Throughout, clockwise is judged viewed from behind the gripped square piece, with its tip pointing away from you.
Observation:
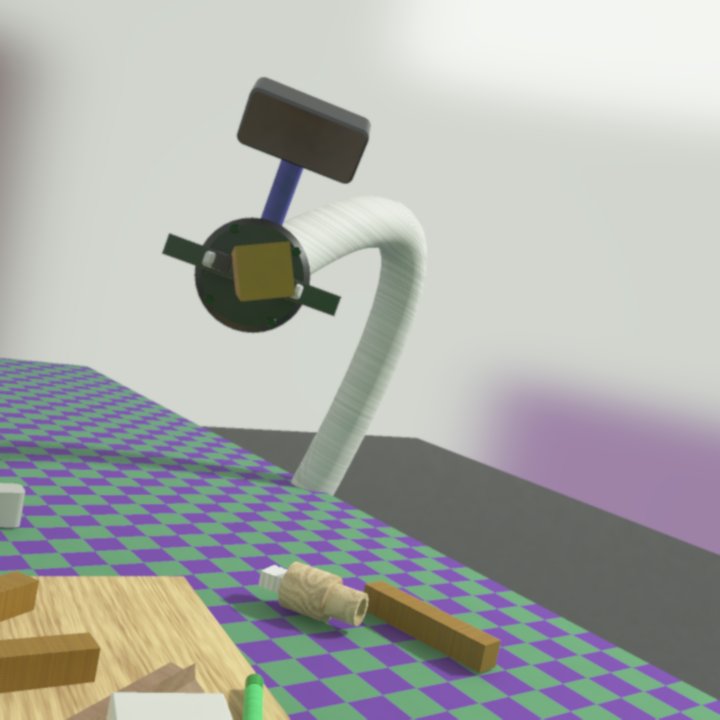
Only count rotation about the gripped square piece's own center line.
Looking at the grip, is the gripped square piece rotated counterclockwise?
No
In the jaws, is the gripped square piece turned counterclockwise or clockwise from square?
Clockwise
